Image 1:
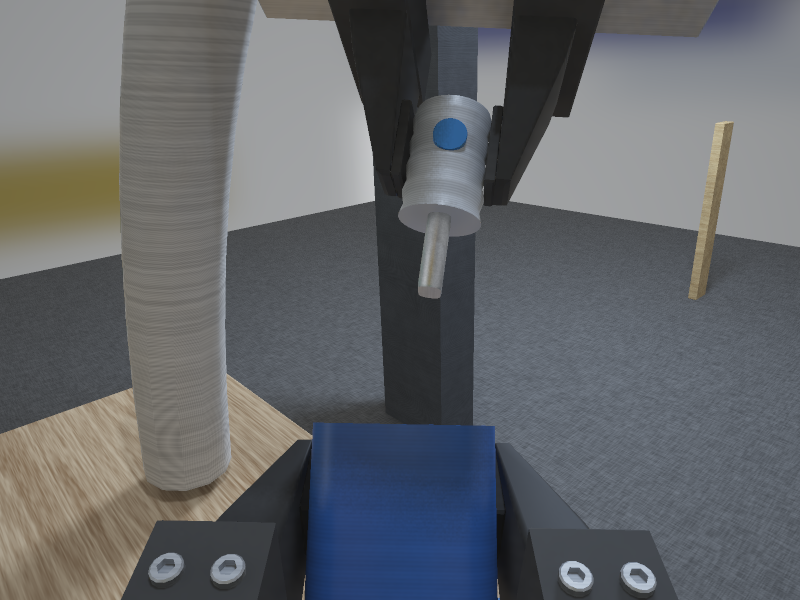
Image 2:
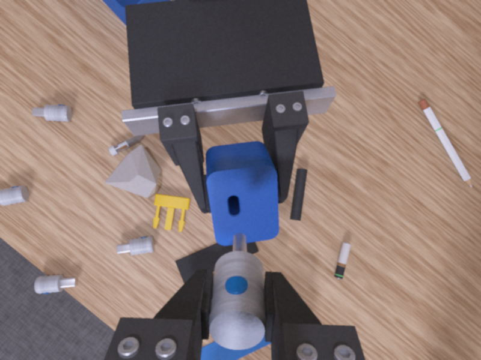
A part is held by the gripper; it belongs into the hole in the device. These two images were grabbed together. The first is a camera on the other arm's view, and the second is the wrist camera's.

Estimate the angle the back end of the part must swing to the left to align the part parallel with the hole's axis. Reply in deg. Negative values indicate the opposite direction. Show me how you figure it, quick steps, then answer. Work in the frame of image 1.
Tip at x=429, y=292
30 mm back along its center line: x=447, y=162
If it were straight, that would be at x=430, y=161
The difference has a component of 17.2 px to the right
At about 4.51 px/mm, that's 17.2 / 4.51 = 3.8 mm
Its back end leans asin(3.8 / 30) = 7° that way, so its tip points to the left
=> 7
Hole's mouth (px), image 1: x=428, y=425
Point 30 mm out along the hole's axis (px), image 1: x=429, y=280
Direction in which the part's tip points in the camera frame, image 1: [-0.14, 0.97, -0.21]
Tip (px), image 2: x=240, y=243
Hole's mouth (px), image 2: x=234, y=206
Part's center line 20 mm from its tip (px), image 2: x=238, y=279
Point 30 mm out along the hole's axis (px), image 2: x=240, y=247
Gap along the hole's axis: 27.4 mm
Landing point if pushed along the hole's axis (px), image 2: x=234, y=206
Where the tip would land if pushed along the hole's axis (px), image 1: x=428, y=425
